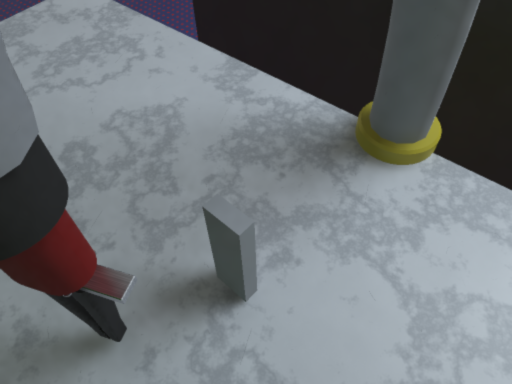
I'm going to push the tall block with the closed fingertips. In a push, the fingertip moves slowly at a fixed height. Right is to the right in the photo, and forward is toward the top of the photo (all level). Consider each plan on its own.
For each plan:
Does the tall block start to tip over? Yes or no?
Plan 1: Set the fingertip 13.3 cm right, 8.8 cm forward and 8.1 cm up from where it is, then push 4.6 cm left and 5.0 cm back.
Yes
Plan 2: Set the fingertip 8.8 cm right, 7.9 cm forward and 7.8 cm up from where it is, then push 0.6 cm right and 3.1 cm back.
Yes
